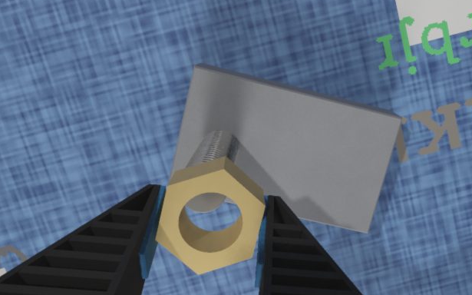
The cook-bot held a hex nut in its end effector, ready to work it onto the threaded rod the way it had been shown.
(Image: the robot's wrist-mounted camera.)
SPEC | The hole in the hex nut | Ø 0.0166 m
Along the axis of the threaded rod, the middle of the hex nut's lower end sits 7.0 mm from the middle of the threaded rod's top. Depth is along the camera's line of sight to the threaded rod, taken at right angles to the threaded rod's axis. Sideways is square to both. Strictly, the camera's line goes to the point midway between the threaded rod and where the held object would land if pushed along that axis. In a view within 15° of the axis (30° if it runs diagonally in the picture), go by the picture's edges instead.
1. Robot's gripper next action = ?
Tilt the hex nut's back end 3 deg left and 2 deg to the far side, pivoting on its leading end. Move the hex nut 4.8 mm left. Then slide it straight on.

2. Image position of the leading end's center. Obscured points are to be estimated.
x=214, y=204

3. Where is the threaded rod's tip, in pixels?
x=202, y=189

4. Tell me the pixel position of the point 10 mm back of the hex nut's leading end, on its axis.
x=211, y=217

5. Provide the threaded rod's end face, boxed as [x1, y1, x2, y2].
[178, 166, 225, 211]

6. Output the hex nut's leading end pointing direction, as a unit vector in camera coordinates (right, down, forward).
[-0.11, -0.16, 0.98]

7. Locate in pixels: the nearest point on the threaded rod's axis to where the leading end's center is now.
x=198, y=197

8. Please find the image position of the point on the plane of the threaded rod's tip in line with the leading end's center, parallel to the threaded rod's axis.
x=216, y=195
